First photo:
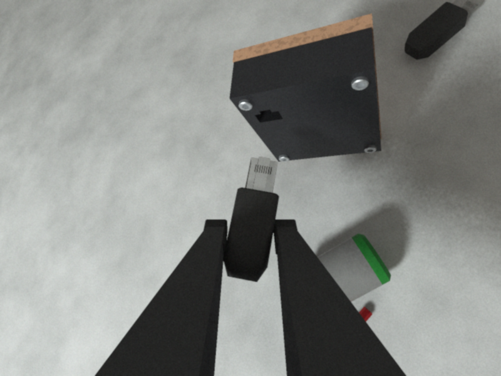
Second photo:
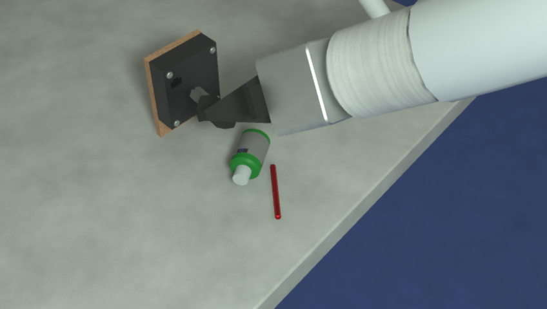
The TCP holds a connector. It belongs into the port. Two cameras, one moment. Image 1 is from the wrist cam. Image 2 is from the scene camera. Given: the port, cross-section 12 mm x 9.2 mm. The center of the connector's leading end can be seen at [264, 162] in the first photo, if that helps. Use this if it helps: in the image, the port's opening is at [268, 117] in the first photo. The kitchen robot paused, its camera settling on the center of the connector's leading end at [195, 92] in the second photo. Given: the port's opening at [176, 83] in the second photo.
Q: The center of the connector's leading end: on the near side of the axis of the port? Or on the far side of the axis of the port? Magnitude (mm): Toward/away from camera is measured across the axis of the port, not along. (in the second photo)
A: 3.0 mm to the near side
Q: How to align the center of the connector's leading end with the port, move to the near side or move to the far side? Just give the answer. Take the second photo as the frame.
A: Far side
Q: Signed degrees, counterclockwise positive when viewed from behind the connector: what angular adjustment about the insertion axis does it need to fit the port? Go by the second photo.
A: +23
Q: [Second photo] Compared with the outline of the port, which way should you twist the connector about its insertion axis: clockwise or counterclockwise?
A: Twist it counterclockwise.
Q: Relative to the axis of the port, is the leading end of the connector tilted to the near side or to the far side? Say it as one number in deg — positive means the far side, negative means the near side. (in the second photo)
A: 4
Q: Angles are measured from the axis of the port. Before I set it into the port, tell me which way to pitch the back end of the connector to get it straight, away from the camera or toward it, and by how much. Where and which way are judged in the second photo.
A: Away from the camera by 4°
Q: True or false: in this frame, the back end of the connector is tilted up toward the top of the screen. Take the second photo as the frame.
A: False
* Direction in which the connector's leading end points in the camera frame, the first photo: [0.18, -0.94, 0.29]
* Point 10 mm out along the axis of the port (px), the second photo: [183, 88]
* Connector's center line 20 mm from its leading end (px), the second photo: [209, 104]
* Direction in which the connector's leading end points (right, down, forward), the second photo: [-0.62, -0.56, 0.54]
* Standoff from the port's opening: 25.7 mm
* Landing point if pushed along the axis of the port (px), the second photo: [176, 78]
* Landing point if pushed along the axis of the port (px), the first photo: [267, 111]
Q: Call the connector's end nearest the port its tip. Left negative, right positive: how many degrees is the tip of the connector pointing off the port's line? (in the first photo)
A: 6°
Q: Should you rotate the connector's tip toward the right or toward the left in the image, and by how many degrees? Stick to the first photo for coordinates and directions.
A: Toward the left, 6°
